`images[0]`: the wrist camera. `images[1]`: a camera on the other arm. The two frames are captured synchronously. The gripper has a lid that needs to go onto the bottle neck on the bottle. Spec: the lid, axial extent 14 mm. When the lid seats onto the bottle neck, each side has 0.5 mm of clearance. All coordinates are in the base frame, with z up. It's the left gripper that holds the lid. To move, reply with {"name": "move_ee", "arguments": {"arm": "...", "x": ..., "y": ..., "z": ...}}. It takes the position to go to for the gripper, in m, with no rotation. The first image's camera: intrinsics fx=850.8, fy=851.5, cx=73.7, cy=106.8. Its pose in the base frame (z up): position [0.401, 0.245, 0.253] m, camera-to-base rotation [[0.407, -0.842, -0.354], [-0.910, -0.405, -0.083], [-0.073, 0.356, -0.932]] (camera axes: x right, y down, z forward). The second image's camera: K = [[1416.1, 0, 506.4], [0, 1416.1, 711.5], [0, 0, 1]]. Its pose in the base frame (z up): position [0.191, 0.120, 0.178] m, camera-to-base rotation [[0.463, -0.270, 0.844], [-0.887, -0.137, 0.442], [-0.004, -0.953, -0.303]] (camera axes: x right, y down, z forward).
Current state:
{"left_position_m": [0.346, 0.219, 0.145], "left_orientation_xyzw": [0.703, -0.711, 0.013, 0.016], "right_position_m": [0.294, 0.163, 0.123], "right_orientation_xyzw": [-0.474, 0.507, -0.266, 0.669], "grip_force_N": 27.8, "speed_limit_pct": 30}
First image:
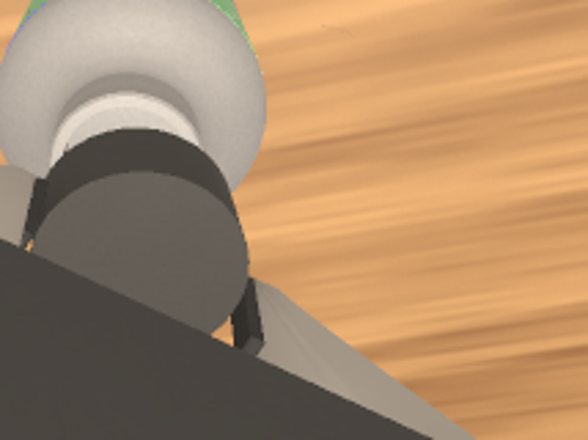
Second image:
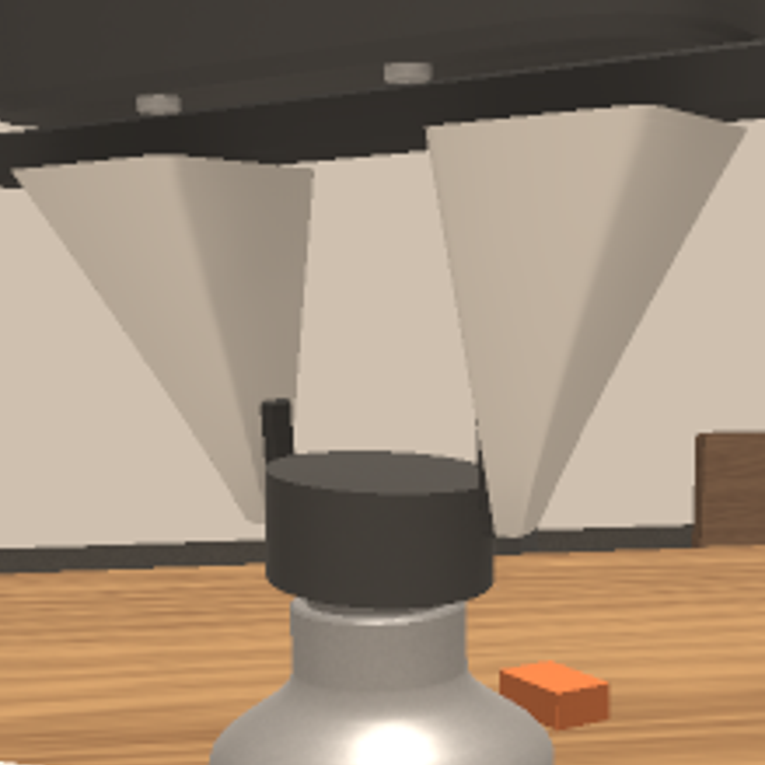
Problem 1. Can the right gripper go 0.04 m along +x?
{"name": "move_ee", "arguments": {"arm": "right", "x": 0.334, "y": 0.163, "z": 0.123}}
